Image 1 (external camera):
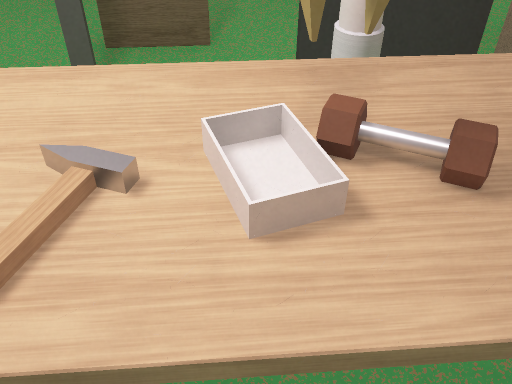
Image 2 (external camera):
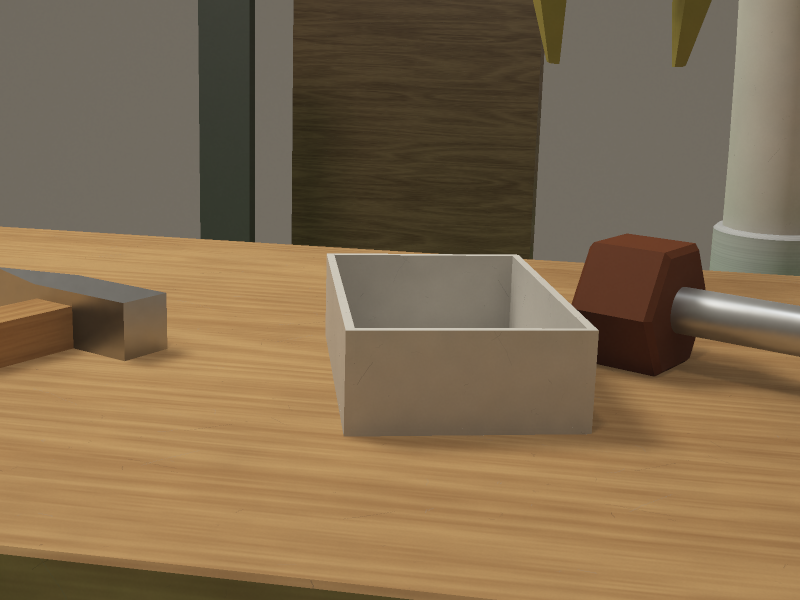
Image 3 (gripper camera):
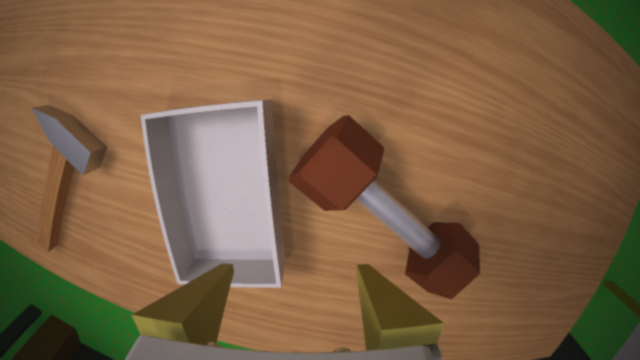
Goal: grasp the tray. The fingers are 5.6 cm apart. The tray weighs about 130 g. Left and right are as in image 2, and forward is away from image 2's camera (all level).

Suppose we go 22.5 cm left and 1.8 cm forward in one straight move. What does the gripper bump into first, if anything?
Nothing
